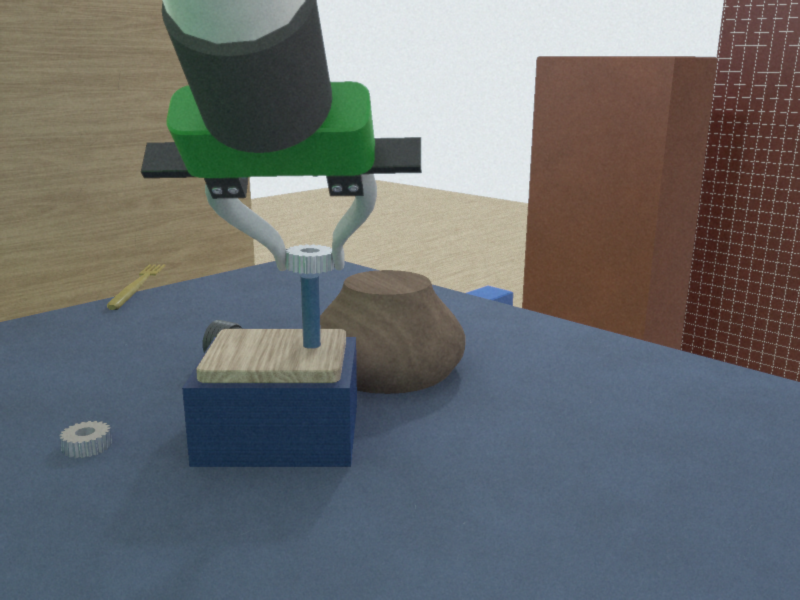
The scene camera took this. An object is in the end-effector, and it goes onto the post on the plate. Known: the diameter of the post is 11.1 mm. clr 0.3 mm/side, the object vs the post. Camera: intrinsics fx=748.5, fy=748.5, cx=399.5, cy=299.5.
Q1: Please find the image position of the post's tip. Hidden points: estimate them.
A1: (309, 275)
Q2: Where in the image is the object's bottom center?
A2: (310, 267)
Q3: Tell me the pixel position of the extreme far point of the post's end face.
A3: (309, 273)
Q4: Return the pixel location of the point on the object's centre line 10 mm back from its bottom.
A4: (310, 251)
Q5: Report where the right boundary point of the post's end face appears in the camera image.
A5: (318, 275)
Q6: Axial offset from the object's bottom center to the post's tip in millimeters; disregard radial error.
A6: 7.4 mm
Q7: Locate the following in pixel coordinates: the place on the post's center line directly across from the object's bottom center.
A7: (309, 264)
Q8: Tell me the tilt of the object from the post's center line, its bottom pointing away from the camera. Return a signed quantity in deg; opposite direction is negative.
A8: 0
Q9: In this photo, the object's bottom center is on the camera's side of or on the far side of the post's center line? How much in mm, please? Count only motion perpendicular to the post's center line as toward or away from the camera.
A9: Can't tell exactly from this view: probably between 12.0 mm to the camera's side and 2.0 mm to the camera's side. I'd look again from closer, or from another side.
